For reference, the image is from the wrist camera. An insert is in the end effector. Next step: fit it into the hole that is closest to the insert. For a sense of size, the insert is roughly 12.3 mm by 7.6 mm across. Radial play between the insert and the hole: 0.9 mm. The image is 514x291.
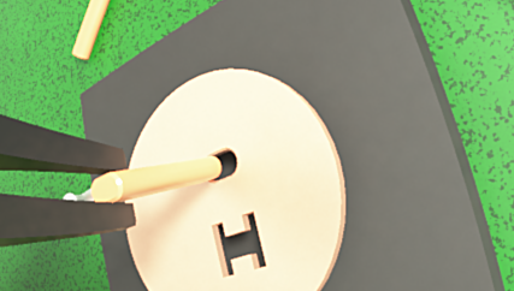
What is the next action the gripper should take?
Tilt the insert's tail end 10° up in the image and 7° away from the camera, pivoting on its tip. Move the insert 1.8 mm up in the image and 3.6 mm toward the camera. Then slide it straight in.

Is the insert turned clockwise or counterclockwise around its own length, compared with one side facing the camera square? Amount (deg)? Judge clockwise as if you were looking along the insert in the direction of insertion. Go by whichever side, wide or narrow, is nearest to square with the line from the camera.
counterclockwise, 9°
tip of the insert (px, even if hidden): (207, 169)
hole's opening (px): (219, 165)
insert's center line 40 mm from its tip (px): (127, 185)
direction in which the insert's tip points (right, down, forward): [0.47, -0.10, 0.88]
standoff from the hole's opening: 2.0 mm
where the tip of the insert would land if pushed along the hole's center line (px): (211, 169)
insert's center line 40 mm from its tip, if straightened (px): (117, 160)
